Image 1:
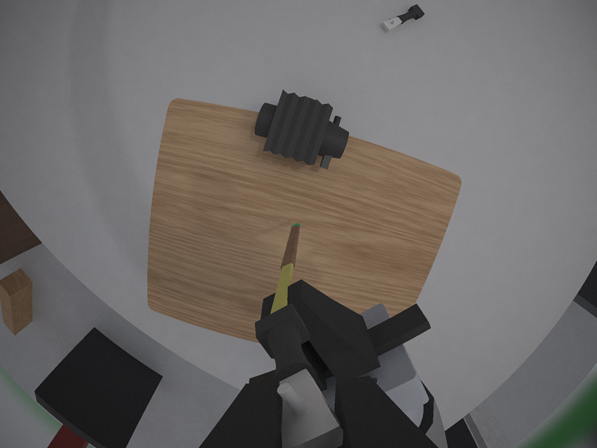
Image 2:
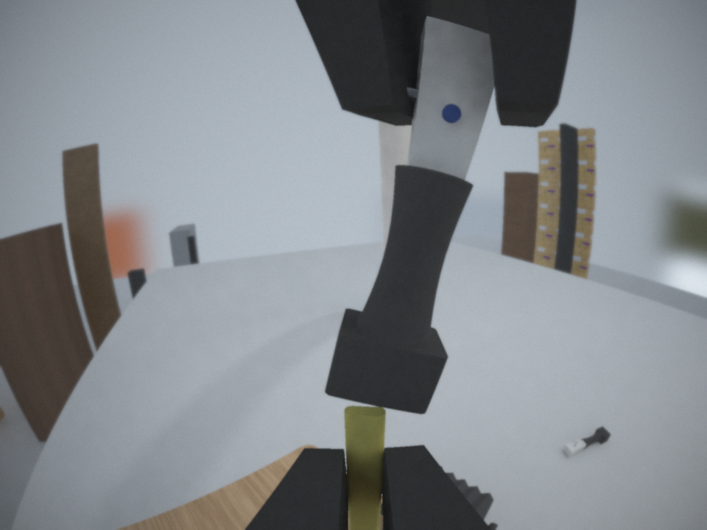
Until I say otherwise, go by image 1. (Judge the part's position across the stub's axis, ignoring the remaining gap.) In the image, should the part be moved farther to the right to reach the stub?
No
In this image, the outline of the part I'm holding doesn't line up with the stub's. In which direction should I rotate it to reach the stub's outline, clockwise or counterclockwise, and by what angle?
Clockwise, 2.6°.
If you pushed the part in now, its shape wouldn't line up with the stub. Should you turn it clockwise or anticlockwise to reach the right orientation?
Turn it clockwise.
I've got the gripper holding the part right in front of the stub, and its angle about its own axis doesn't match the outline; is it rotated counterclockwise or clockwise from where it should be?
It's rotated 2.6° counterclockwise from where it should be.
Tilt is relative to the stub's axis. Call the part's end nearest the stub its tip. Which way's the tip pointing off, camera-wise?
Away from the camera.
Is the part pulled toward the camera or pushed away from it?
pulled
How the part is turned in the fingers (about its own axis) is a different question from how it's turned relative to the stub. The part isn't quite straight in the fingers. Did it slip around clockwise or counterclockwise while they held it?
It slipped around counterclockwise, 24.3 degrees.
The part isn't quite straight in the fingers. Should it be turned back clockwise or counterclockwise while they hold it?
It should be turned back clockwise, 24.3 degrees.
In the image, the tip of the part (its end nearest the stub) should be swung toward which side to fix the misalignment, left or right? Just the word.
right
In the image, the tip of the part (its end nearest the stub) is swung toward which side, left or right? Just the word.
left
